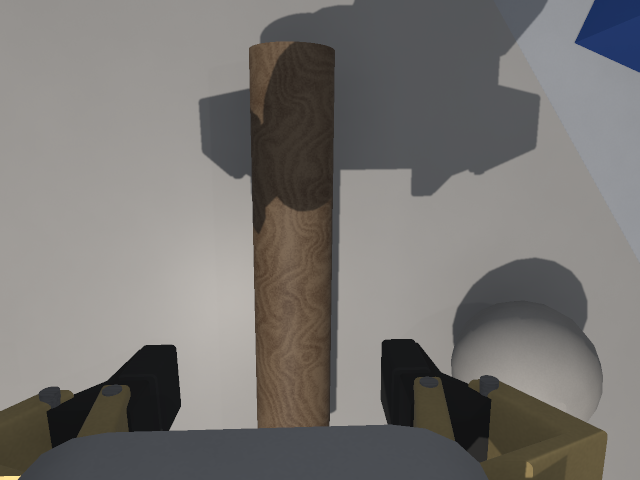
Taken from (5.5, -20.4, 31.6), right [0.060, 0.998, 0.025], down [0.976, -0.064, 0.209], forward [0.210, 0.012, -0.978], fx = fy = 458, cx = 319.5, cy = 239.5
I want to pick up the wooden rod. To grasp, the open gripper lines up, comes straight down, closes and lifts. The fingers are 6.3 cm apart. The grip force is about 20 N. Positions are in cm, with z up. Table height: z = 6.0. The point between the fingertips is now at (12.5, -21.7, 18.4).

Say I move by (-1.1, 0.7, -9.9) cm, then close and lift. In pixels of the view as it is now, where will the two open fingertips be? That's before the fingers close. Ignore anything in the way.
(243, 259) and (364, 257)

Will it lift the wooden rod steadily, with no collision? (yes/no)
yes

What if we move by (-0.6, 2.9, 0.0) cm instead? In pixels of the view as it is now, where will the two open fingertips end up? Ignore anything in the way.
(270, 352) and (472, 347)

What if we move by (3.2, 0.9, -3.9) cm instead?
(237, 398) and (390, 394)

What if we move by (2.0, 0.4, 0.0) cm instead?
(200, 433) and (396, 427)

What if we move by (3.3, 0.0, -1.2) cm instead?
(200, 445) and (378, 440)
